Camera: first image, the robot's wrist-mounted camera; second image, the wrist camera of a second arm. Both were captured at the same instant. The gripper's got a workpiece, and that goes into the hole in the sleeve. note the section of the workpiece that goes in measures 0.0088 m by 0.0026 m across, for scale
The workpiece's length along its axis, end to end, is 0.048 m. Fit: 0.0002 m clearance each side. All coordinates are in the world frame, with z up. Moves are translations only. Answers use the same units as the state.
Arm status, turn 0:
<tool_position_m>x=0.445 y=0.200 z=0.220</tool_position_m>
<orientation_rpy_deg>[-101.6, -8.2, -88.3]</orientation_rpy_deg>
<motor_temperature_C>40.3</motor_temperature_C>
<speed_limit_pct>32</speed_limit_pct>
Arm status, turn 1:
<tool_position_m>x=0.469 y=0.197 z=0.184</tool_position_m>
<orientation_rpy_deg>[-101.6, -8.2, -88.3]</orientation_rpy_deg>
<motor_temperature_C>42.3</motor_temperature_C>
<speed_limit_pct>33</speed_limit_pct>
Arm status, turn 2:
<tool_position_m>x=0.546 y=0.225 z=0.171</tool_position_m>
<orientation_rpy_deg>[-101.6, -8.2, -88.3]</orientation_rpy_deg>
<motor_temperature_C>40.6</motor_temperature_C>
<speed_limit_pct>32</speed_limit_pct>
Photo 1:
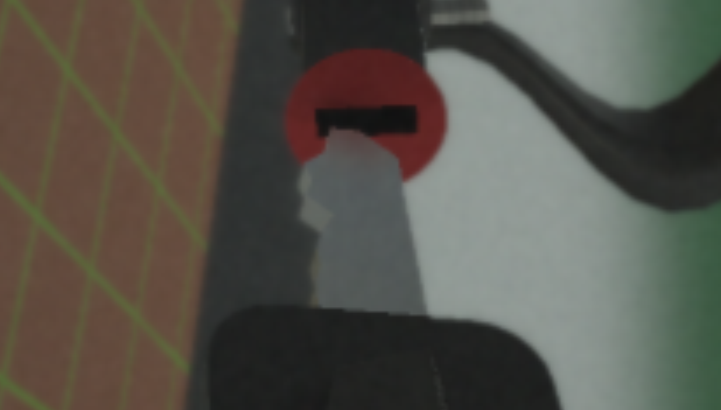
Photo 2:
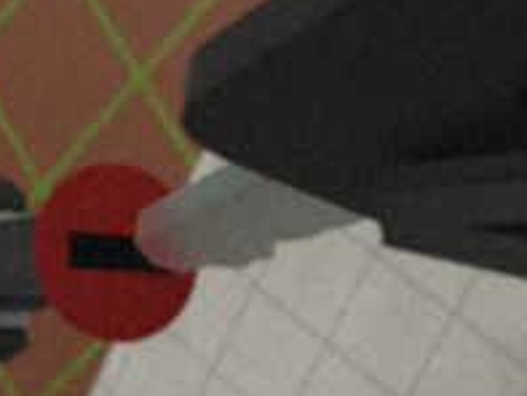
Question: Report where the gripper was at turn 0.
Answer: x=0.445 y=0.200 z=0.220

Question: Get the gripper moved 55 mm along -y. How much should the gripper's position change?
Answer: x=0.000 y=-0.055 z=0.000
